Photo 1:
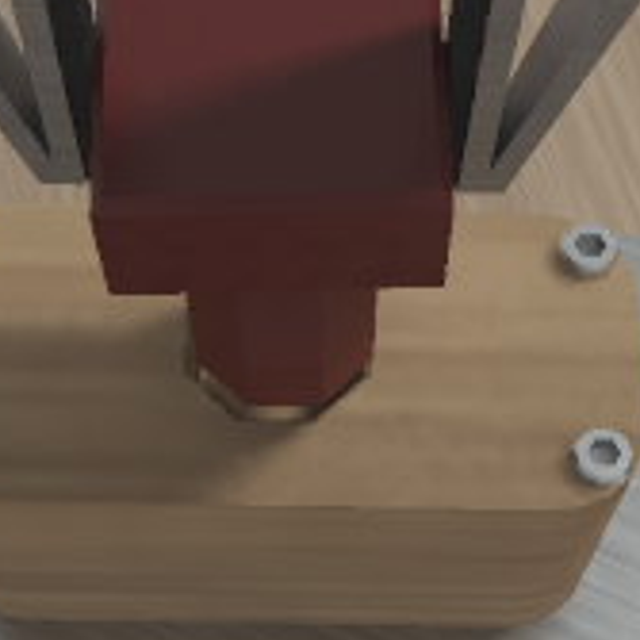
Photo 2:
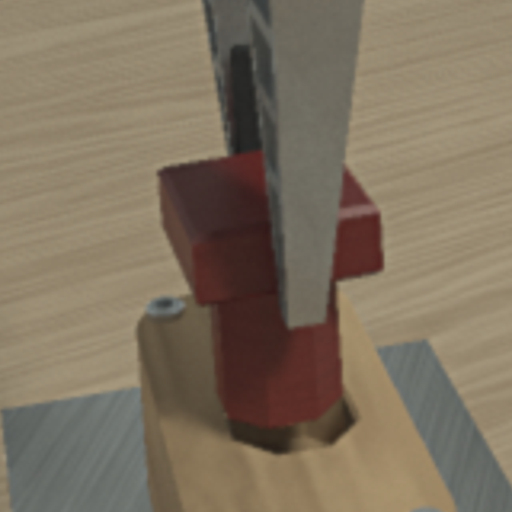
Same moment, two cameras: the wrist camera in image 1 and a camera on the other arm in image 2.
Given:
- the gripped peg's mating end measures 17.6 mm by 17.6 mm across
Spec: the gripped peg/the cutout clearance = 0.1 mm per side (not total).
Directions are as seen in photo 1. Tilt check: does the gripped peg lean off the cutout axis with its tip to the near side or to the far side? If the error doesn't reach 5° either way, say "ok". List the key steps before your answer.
If it were straight, the gripped peg would be seen about 36° from end-on
It's seen about 36° from end-on
Its back end leans 36 - 36 = 0°
So: ok

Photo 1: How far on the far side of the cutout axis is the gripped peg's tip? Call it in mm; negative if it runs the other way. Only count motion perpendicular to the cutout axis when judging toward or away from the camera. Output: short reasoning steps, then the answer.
Photo 1: tip at x=284, y=331, cutout at x=278, y=340
Photo 2: tip at x=280, y=395, cutout at x=291, y=414
Let g be the gap along the axis, d the offset away from photo 1's camera, and s the offset to the right in photo 1
s ≈ 0.7 mm
In photo 1 it looks 0.9 mm out along the axis: 0.58 g + 0.81 d = 0.9
In photo 2 it looks 2.8 mm out along the axis: 0.85 g + 0.11 d - 0.52 s = 2.8
Solving: g = 3.9 mm, d = -1.7 mm
So: -1.7
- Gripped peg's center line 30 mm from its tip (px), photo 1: x=270, y=95
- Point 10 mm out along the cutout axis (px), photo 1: x=277, y=276
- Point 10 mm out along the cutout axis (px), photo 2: x=288, y=355
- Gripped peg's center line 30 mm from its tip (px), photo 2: x=266, y=208
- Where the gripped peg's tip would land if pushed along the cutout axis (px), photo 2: x=281, y=419
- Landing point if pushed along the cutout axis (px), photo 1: x=285, y=355
